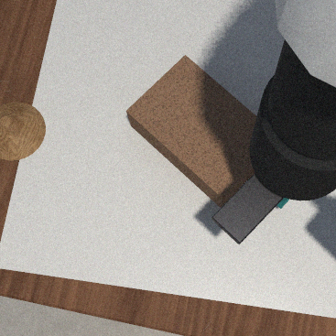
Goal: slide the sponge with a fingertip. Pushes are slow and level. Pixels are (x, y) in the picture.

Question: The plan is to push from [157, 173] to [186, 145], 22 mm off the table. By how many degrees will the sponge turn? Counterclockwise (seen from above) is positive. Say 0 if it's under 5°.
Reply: 0
